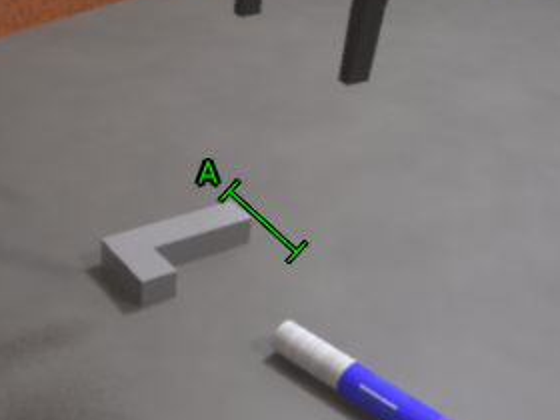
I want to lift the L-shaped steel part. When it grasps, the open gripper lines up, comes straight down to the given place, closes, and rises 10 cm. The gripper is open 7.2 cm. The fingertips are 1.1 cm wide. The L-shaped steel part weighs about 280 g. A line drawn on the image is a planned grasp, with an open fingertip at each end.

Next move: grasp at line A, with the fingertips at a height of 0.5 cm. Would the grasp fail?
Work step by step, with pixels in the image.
Open fingertips: (229, 190) and (296, 252)
Way in: clear.
Between the pads: nothing. They close 0.9 cm to the side of it.
Answer: Yes.
